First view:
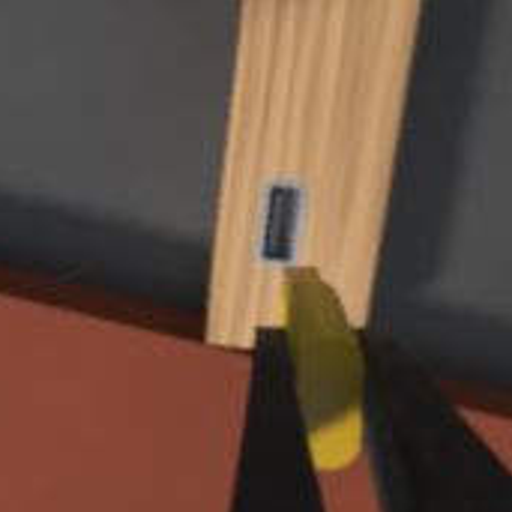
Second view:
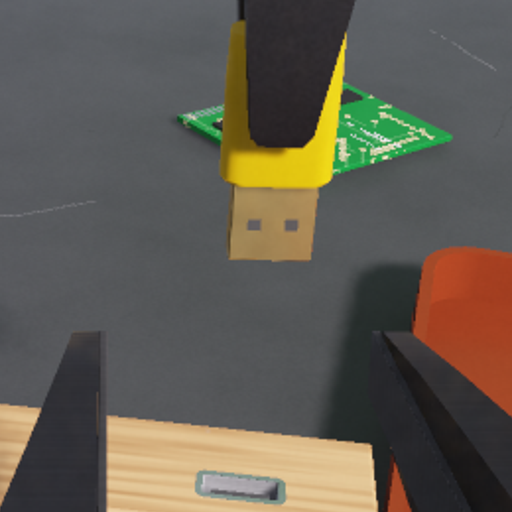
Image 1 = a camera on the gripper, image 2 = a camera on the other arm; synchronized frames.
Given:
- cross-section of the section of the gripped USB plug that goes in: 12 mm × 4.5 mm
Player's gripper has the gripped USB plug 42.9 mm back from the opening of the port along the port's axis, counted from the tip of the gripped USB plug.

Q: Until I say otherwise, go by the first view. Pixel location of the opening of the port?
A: [281, 224]

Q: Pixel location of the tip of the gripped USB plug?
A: [299, 309]

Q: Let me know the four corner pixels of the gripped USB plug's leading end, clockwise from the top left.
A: [283, 266], [317, 265], [314, 352], [281, 353]

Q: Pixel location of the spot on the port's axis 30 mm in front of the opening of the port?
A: [292, 284]

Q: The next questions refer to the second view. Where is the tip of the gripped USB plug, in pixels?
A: [267, 254]

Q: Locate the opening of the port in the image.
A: [240, 487]

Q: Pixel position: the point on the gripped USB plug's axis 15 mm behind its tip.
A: [276, 157]

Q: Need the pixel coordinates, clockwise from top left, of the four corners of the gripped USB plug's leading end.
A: [225, 246], [306, 247], [310, 261], [227, 260]

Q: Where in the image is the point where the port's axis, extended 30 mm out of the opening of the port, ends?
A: [263, 329]

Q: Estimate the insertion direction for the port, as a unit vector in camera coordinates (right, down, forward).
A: [-0.06, 0.83, 0.56]

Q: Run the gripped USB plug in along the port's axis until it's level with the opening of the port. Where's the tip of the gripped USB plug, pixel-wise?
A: [234, 487]

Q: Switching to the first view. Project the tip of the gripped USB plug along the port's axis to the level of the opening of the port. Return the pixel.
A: [281, 218]

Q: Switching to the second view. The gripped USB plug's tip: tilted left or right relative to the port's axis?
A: right

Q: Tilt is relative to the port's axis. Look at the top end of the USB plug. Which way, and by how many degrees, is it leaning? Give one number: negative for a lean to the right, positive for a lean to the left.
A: +3°

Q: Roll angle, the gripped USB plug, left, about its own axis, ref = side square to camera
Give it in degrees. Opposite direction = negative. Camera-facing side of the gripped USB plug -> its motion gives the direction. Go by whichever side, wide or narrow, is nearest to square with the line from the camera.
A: -8

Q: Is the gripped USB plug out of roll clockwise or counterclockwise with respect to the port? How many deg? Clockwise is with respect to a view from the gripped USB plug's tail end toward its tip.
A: counterclockwise, 6°

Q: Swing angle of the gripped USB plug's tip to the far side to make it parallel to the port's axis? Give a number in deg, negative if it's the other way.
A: 1
